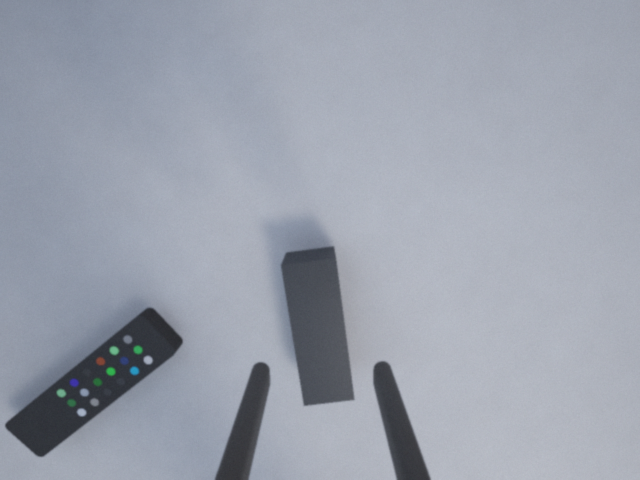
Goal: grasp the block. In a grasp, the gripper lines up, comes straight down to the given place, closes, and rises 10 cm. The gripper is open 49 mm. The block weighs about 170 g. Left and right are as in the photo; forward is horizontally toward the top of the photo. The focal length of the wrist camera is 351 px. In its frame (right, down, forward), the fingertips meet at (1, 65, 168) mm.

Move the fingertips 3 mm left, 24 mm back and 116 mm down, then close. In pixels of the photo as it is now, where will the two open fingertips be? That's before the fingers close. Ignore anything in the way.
(287, 319) and (347, 318)

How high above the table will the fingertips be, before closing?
18 mm

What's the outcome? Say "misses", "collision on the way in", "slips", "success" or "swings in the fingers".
success
